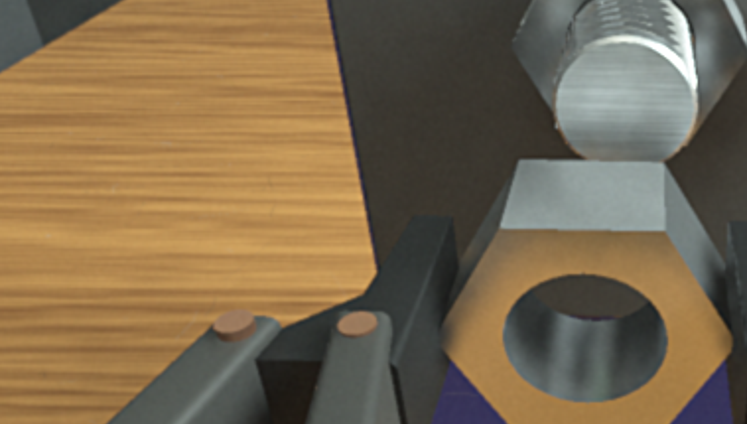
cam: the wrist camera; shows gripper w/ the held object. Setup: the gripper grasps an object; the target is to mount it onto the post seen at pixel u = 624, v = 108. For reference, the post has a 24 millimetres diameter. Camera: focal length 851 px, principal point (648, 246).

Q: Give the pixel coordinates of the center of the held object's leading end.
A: (593, 263)
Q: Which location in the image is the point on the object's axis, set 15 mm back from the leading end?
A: (587, 318)
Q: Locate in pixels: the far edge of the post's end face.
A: (617, 169)
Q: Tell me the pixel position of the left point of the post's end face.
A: (556, 99)
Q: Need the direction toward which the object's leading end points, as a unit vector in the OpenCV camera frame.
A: [0.00, -0.54, 0.84]
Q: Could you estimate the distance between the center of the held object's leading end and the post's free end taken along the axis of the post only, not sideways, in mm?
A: 7.4
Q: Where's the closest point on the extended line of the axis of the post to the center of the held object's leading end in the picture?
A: (622, 128)
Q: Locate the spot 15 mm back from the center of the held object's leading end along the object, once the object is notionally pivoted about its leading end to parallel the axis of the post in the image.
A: (586, 318)
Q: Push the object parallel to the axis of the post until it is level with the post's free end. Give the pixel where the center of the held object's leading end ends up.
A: (596, 239)
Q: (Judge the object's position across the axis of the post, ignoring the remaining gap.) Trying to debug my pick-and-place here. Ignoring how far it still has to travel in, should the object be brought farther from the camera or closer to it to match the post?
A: Closer
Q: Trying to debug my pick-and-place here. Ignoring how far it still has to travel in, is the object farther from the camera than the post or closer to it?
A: Farther
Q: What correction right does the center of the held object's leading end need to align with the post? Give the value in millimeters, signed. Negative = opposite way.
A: 2.1
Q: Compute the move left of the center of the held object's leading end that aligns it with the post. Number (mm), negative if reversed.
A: -2.1
